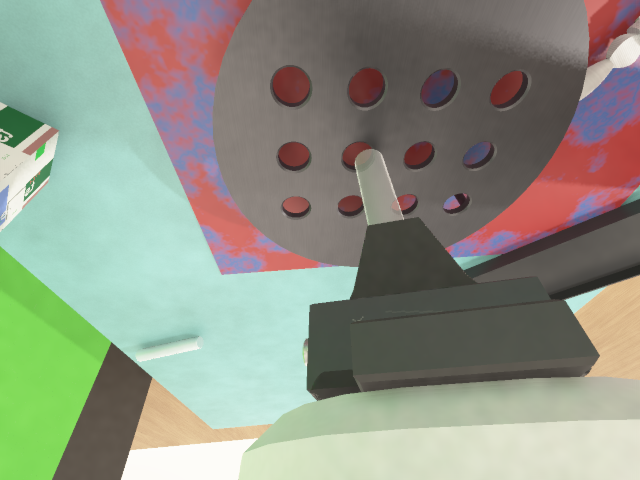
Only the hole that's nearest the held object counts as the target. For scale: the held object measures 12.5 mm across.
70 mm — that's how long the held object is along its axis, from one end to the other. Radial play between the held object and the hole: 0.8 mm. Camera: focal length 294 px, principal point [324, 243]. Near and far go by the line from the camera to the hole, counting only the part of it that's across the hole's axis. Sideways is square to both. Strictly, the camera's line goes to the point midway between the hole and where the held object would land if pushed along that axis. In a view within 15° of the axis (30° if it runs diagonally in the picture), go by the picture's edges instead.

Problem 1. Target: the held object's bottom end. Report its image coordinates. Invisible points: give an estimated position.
[368, 160]
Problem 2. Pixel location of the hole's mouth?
[358, 157]
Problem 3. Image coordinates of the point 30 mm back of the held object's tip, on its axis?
[380, 205]
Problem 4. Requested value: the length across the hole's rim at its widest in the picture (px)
32 px
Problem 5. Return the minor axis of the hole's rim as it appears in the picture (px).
27 px
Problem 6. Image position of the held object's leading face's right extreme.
[381, 156]
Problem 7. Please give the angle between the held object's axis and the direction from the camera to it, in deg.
34°
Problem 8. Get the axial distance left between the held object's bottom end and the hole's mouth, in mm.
4.0 mm
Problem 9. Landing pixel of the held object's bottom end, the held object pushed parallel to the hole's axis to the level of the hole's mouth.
[366, 155]
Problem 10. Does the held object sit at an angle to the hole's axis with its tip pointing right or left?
right
